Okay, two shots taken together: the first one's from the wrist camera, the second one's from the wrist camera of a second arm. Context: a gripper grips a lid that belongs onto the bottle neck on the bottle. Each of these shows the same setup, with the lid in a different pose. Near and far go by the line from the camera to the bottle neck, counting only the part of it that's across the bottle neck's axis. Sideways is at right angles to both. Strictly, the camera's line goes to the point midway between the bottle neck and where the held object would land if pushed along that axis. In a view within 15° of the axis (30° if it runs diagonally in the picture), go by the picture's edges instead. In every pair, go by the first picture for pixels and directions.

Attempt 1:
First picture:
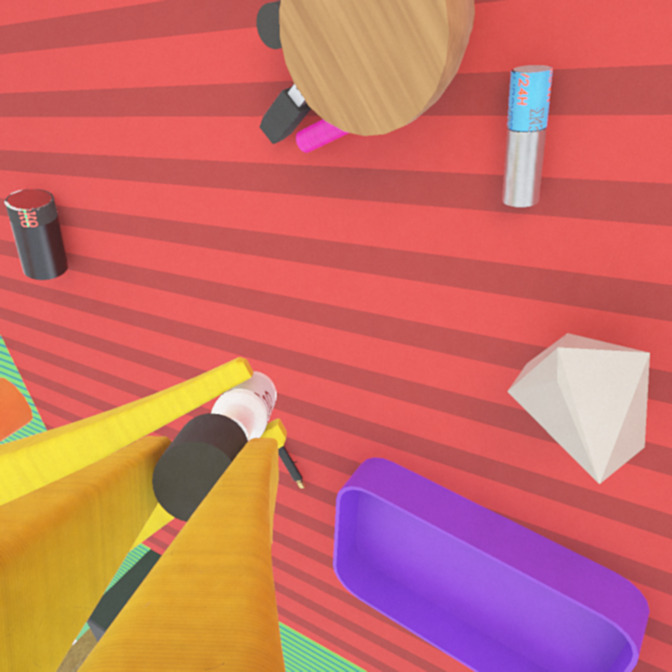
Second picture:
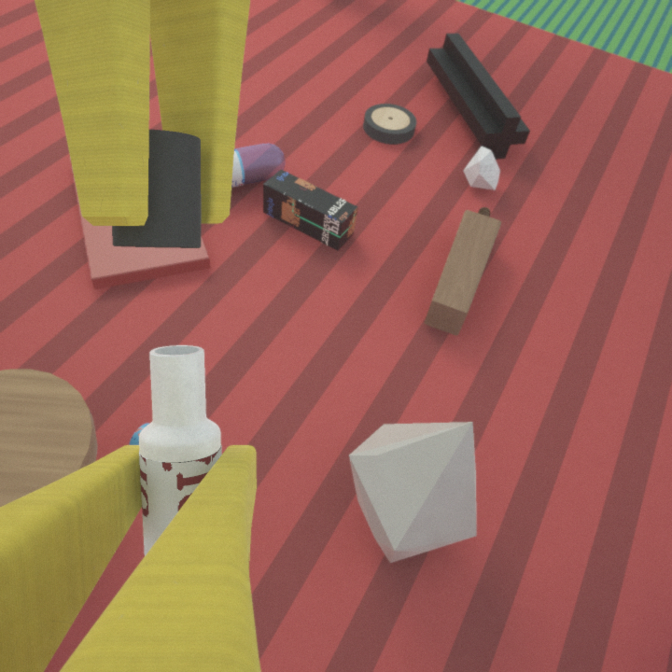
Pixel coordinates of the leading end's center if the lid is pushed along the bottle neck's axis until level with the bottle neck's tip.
(228,422)
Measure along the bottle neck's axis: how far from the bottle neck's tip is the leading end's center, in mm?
21.2 mm

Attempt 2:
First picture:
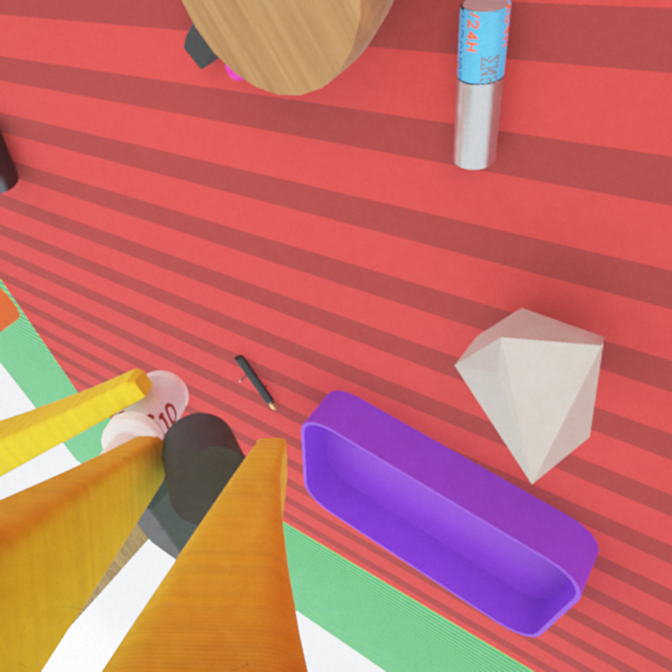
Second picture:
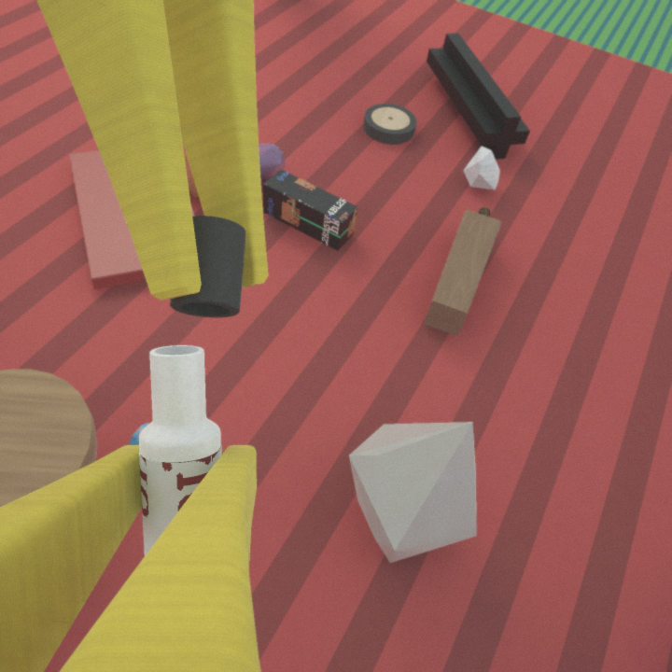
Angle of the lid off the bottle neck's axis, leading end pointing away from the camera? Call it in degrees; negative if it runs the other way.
18
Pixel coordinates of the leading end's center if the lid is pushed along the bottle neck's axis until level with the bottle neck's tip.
(202,437)
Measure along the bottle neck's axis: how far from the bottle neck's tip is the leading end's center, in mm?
4.6 mm

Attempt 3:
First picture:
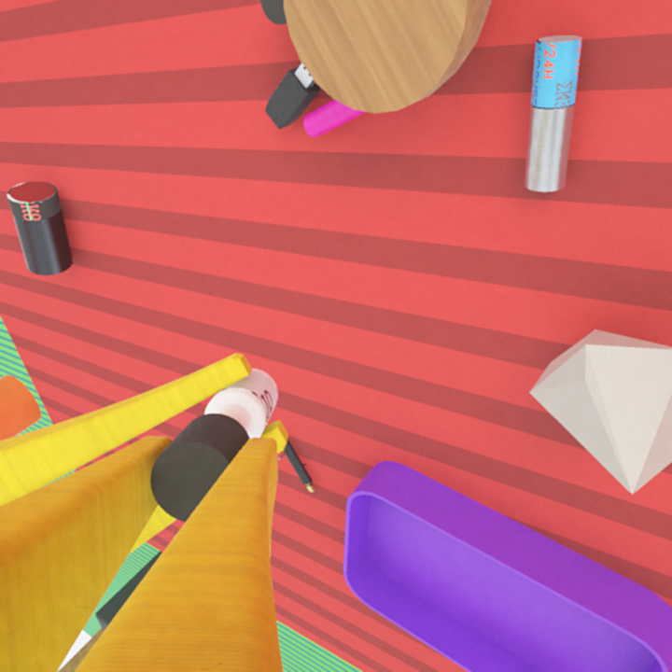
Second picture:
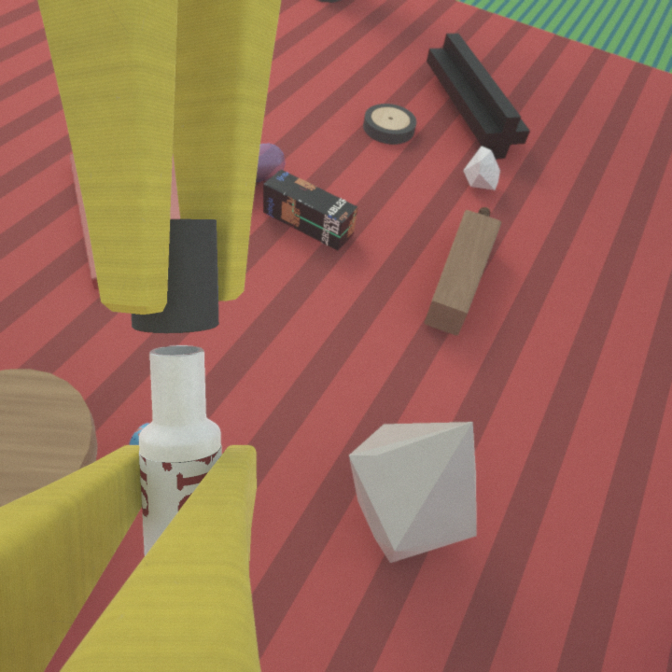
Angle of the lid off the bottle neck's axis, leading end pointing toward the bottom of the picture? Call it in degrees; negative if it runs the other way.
0
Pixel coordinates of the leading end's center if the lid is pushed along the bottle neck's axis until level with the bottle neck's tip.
(220,441)
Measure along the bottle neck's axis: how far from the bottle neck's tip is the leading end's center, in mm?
5.1 mm
